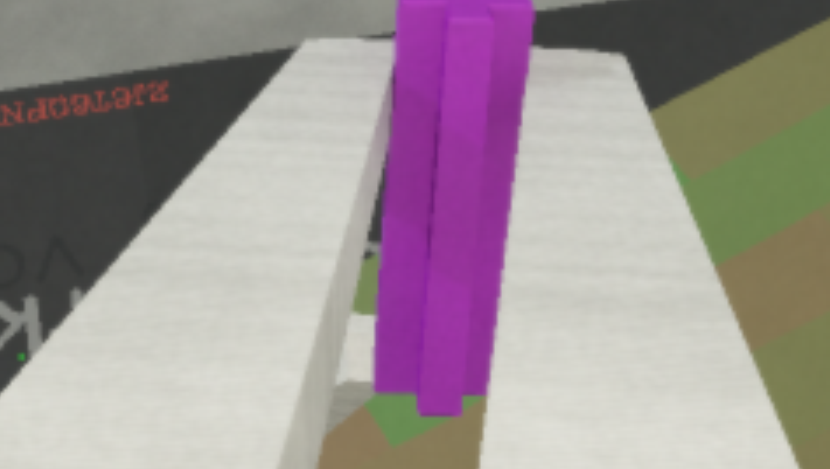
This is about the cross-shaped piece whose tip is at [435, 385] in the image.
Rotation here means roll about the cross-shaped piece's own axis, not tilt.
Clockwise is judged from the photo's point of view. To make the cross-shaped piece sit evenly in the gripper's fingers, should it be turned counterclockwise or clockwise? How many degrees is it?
9° clockwise
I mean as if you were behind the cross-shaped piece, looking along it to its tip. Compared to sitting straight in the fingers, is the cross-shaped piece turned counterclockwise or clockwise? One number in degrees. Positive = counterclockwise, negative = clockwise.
9
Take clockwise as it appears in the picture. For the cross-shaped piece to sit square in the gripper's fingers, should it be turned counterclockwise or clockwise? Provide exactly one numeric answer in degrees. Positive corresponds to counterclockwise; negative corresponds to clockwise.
-9
